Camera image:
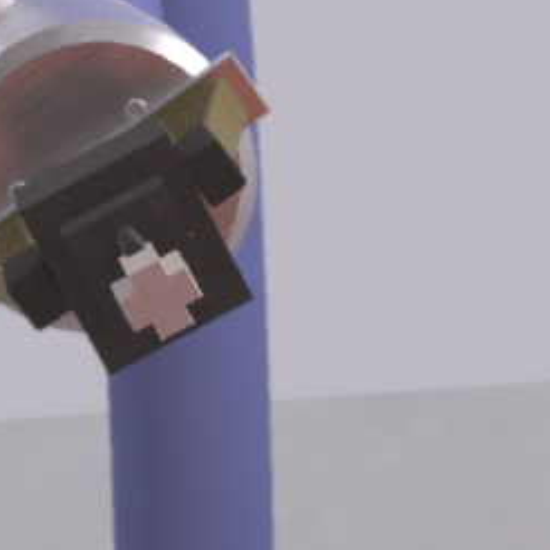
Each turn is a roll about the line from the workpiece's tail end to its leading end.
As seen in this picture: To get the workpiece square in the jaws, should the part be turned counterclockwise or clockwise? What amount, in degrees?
7.8° counterclockwise
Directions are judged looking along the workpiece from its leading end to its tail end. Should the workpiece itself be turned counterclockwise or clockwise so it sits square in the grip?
Counterclockwise
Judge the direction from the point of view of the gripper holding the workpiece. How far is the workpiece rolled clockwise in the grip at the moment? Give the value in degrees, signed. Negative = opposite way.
-7.8
